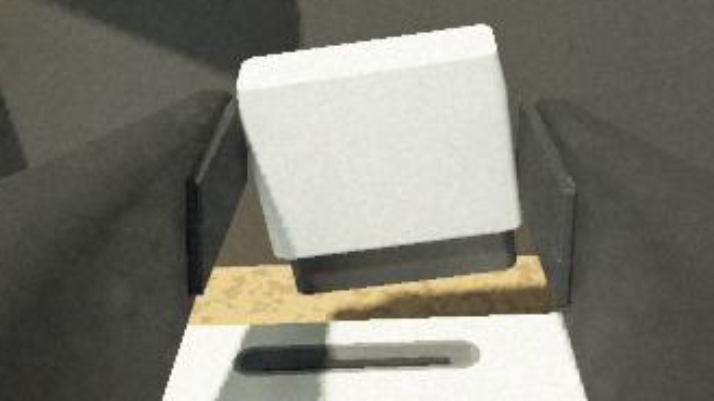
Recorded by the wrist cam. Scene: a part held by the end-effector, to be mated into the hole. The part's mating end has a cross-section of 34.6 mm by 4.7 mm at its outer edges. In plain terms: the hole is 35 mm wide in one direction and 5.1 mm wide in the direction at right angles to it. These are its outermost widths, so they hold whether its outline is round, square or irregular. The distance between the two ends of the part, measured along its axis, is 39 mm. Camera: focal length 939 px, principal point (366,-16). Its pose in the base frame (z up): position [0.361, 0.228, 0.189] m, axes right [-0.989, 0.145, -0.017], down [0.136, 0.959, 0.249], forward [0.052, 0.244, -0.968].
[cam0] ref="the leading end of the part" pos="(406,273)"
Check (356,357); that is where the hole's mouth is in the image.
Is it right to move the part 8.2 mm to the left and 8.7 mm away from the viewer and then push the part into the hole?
No. That move goes the wrong way. Swing the part's tail end 7 deg to the right and 9 deg away from the viewer, pivoting on its leading end. Move the part 8.2 mm to the left and 8.7 mm toward the viewer. Then guide it straight in.
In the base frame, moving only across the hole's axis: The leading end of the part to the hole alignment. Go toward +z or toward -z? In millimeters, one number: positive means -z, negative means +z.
-9.0
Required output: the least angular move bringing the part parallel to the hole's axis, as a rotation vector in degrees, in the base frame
[9, -1, -6]
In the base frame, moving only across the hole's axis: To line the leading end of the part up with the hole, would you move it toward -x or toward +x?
+x
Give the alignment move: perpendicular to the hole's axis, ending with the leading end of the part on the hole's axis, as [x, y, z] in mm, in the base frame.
[7.9, -0.7, 9.0]
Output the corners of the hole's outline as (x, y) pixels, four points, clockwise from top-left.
(244,350), (470,343), (473,364), (239,372)
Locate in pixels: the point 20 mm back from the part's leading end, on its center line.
(386,167)
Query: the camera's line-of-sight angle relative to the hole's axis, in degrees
54
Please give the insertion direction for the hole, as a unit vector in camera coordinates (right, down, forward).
[0.05, 0.97, 0.25]
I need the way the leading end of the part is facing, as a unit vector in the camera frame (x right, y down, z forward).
[0.16, 0.90, 0.39]
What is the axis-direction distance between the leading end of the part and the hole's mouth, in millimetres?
8.2
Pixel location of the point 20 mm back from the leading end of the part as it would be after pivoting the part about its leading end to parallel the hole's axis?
(400,155)
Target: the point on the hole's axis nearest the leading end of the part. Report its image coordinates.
(353,309)
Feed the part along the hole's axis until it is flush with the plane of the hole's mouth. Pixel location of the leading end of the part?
(408,319)
